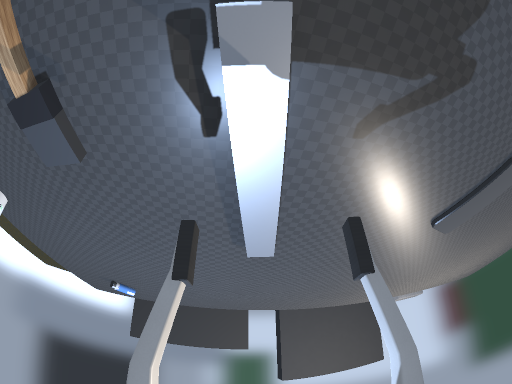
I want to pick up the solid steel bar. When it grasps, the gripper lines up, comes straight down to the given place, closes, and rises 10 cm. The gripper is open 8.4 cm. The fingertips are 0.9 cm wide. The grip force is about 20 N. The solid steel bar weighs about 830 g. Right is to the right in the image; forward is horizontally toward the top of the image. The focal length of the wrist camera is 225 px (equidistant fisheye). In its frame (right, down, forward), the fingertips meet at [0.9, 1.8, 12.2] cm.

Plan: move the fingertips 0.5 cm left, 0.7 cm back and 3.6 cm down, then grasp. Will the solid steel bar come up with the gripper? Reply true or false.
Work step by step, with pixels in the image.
Open fingertips: [200, 184] and [322, 183]
Their height above the table: 2.1 cm
Way in: clear.
Between the pads: nothing. They close 0.8 cm short of it.
Answer: false
